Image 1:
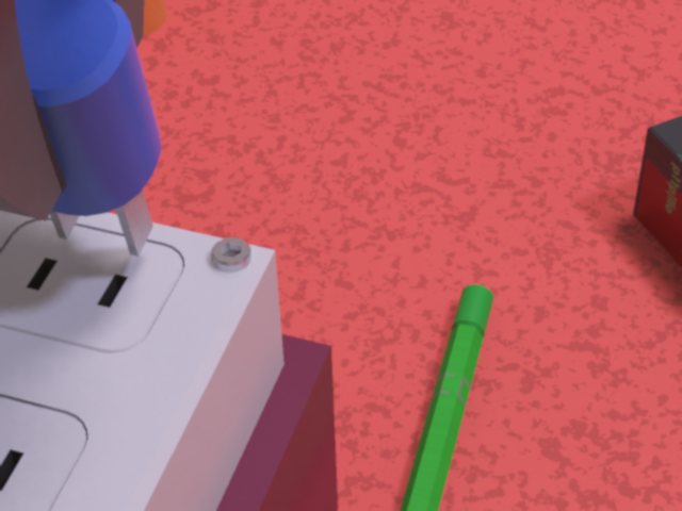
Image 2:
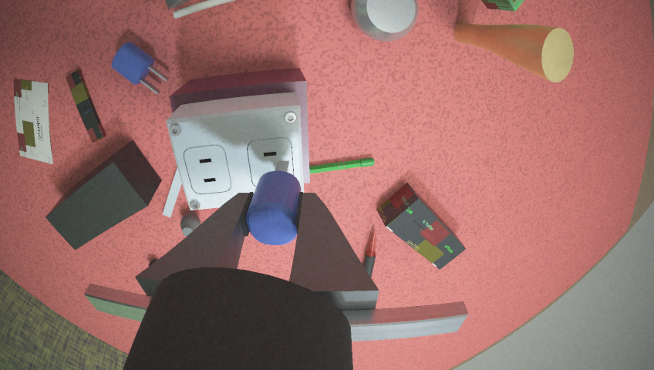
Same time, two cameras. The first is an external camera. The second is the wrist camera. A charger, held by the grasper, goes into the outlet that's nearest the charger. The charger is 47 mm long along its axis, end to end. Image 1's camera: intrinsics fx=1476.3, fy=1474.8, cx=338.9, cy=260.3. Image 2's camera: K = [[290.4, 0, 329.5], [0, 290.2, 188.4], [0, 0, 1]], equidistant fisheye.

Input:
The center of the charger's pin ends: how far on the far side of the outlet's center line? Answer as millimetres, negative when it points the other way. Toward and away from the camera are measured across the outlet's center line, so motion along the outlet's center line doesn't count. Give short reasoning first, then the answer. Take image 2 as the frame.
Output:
Image 2: tip at [284, 171], outlet at [271, 164]
Image 1: tip at [106, 233], outlet at [77, 282]
Let g be the gap along the axis, d the offset away from image 2's camera, and s the offset to the right in image 2
s ≈ 7.3 mm
In image 2 it looks 4.2 mm out along the axis: 0.46 g + 0.89 d - 0.04 s = 4.2
In image 1 it looks 6.8 mm out along the axis: 0.7 g - 0.43 d + 0.57 s = 6.8
Solving: g = 5.2 mm, d = 2.4 mm
Final answer: +2.4
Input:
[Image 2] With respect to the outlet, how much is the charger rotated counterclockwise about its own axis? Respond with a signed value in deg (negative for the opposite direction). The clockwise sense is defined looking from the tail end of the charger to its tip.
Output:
0
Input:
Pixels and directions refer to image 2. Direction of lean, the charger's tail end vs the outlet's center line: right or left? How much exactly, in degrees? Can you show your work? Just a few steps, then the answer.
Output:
Tip at [284, 171]
30 mm back along its center line: [276, 203]
If it were straight, that would be at [287, 202]
The difference has a component of 10.9 px left
At about 2.12 px/mm, that's 10.9 / 2.12 = 5.1 mm
Its tail end leans asin(5.1 / 30) = 10° that way, so its tip points right
Final answer: left, 10 degrees
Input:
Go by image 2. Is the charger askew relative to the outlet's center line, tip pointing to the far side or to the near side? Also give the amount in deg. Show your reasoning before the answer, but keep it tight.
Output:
Tip at [284, 171]
30 mm back along its center line: [276, 203]
If it were straight, that would be at [287, 202]
The difference has a component of 0.8 px to the far side
At about 1.74 px/mm, that's 0.8 / 1.74 = 0.5 mm
Its tail end leans asin(0.5 / 30) = 1° that way, so its tip points to the near side
Final answer: near side, 1 degree
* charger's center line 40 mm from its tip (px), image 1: [50, 68]
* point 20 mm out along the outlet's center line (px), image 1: [57, 193]
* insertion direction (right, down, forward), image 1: [0.02, 0.69, 0.72]
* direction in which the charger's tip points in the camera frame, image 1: [0.07, 0.56, 0.82]
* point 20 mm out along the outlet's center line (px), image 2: [271, 182]
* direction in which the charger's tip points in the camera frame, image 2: [-0.01, -0.55, 0.83]
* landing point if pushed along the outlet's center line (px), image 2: [284, 167]
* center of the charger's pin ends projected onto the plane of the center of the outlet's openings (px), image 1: [110, 255]
